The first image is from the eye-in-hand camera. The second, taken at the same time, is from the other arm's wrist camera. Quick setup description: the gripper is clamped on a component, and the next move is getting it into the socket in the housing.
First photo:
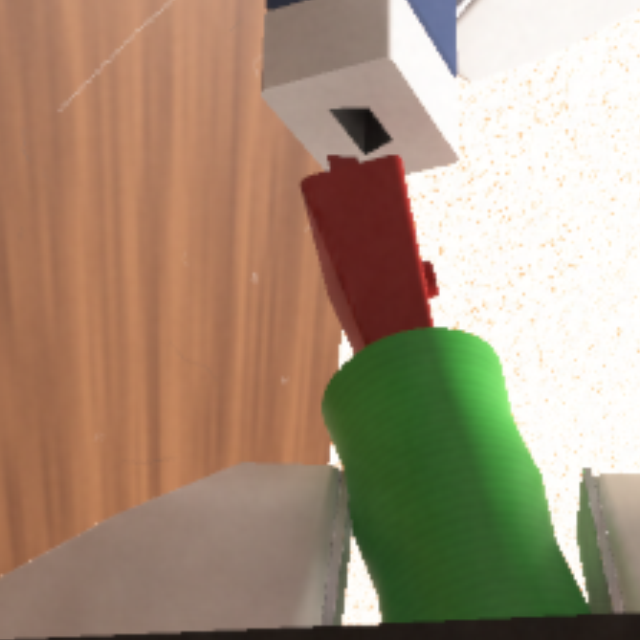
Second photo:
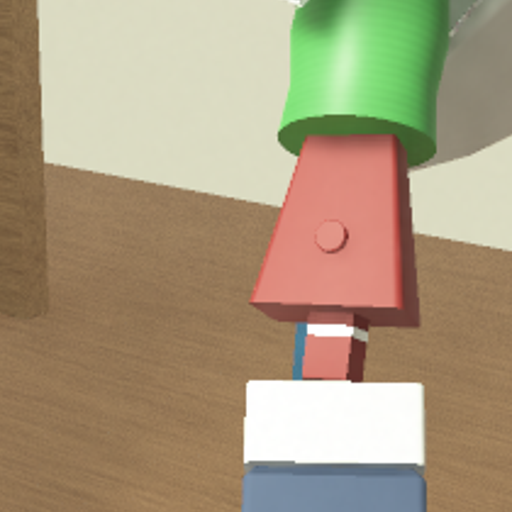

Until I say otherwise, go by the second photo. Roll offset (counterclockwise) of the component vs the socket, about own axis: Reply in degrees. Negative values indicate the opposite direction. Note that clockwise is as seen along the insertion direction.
-18
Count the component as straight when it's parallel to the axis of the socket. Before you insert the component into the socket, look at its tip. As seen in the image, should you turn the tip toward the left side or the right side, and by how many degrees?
The right side, 6 degrees
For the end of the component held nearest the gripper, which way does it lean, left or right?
right
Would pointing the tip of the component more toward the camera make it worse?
No
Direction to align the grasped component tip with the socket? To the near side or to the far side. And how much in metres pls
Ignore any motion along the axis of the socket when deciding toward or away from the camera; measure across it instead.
0.0015 m to the near side
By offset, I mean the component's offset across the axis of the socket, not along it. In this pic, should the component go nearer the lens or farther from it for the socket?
Nearer
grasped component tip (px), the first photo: (346, 177)
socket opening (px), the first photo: (364, 128)
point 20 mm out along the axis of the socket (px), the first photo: (361, 403)
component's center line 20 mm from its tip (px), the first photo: (419, 415)
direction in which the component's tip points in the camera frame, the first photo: [-0.25, -0.82, 0.52]
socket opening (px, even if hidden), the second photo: (334, 409)
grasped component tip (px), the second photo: (327, 380)
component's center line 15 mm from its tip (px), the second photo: (351, 188)
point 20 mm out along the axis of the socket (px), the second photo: (337, 184)
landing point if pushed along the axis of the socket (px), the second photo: (327, 418)
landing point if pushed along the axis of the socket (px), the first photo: (347, 137)
